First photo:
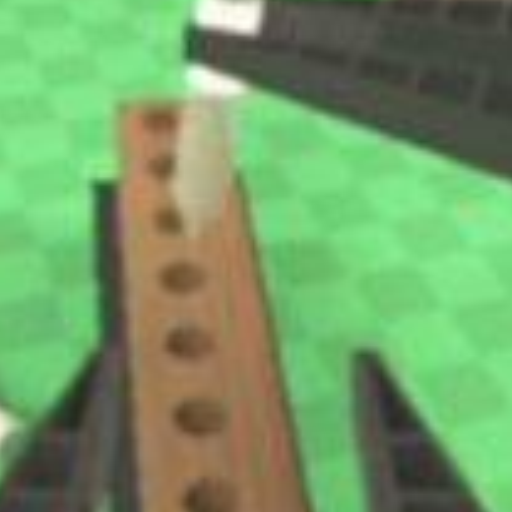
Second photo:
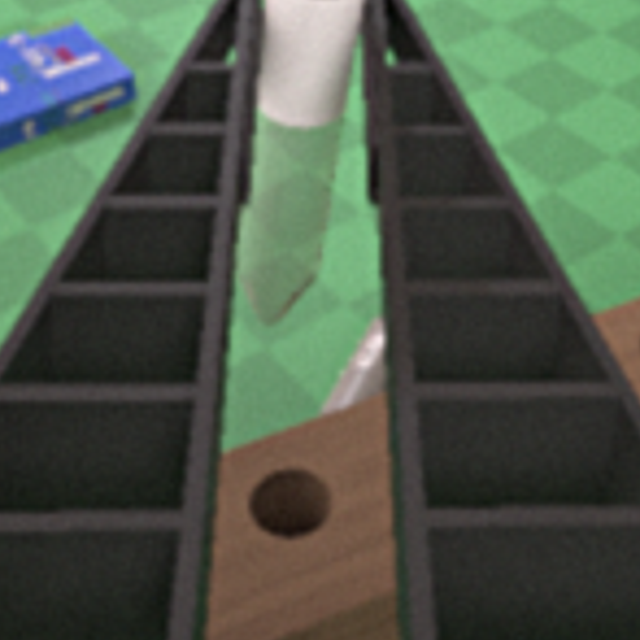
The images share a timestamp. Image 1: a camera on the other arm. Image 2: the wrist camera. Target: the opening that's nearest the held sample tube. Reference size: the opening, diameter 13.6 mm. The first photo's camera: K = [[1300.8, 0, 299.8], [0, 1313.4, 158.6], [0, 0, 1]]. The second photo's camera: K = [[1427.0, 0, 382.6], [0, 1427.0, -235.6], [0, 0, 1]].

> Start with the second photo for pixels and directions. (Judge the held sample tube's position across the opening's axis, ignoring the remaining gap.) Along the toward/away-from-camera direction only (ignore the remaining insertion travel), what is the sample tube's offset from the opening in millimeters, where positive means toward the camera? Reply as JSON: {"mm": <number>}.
{"mm": 2.0}

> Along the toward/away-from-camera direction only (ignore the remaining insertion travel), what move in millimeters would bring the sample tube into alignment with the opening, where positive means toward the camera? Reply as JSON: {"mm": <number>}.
{"mm": -2.0}

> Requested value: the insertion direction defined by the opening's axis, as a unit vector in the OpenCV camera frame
[-0.03, 0.93, 0.35]

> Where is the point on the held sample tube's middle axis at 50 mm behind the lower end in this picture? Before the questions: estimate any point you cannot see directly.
x=307, y=49

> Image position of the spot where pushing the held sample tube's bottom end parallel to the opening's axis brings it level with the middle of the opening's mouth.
x=269, y=513

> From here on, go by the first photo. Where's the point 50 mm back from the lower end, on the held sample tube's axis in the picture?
x=223, y=47

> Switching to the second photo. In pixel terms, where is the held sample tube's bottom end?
x=268, y=317

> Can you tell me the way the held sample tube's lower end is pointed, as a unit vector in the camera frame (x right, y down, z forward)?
[-0.14, 0.89, 0.43]

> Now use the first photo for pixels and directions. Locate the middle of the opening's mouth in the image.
x=191, y=342

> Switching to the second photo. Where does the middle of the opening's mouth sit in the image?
x=290, y=502

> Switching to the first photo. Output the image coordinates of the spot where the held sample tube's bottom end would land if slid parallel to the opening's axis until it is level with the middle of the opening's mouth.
x=194, y=353

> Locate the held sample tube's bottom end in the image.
x=194, y=233

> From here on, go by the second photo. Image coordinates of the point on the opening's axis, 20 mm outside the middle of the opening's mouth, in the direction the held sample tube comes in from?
x=291, y=406

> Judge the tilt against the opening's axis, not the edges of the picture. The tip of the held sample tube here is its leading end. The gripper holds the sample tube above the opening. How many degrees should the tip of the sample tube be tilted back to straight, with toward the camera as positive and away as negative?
+5.5°

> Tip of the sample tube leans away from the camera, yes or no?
Yes

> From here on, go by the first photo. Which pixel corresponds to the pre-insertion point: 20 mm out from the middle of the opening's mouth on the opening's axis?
x=191, y=284

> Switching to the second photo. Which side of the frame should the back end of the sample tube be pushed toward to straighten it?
Left

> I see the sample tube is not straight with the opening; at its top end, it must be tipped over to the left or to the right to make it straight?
It must be tipped to the left.

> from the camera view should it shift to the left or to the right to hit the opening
to the right

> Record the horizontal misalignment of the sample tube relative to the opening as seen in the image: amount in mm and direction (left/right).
3.5 mm left

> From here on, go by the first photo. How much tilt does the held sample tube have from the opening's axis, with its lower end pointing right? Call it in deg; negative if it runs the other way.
-7.0
